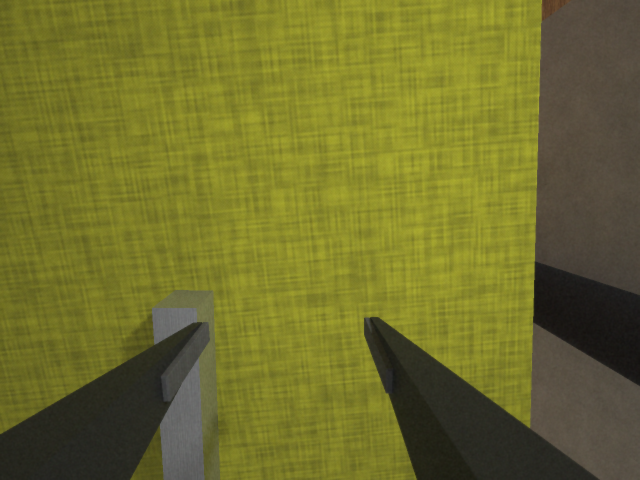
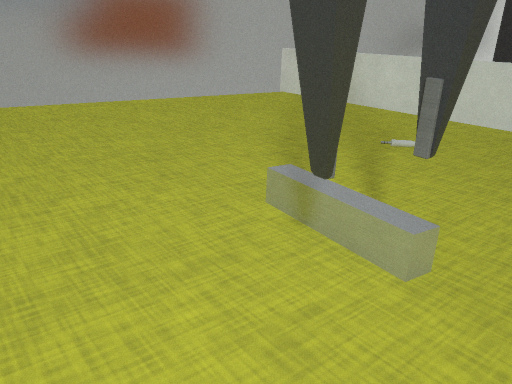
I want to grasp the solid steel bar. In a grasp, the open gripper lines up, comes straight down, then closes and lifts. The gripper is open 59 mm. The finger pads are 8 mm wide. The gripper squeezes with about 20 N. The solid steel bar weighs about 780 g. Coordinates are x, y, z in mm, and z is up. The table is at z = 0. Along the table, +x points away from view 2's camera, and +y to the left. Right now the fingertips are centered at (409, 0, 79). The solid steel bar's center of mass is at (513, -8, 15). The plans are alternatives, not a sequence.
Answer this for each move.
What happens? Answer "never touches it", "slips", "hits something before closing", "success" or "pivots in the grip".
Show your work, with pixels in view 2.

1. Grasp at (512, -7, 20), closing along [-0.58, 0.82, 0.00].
Open fingertips: (305, 214) and (365, 198)
Their height above the table: 20 mm
Way in: clear.
The fingers overlap it by 10 mm from their tips.
Width at the pads: 23 mm
Once gripped, the pads press on it head-on.
Weight: about 780 g
Center of mass: (337, 211), 0 mm horizontally from the middle of where it's gripped
The pads can hold that.
Answer: success

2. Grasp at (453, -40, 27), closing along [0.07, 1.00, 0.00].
Open fingertips: (362, 231) and (468, 238)
Their height above the table: 27 mm
Way in: clear.
The fingers overlap it by 3 mm from their tips.
They meet a corner or a slope.
That's too steep for friction to hold.
Answer: slips
